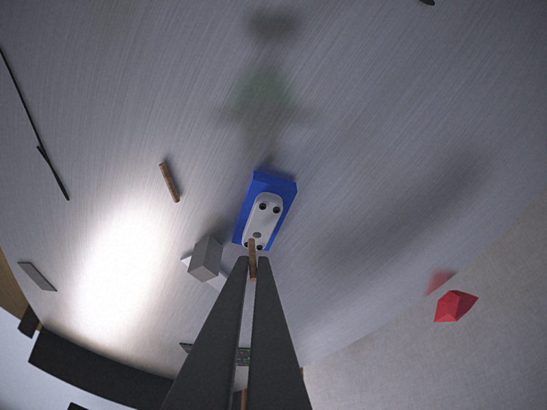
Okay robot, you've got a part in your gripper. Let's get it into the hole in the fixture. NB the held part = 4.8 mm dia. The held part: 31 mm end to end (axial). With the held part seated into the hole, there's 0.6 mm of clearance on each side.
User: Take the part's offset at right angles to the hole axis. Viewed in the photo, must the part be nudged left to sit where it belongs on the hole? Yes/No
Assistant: No

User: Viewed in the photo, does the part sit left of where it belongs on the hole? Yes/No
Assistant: Yes

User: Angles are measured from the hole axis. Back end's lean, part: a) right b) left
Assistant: a

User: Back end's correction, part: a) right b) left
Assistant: b
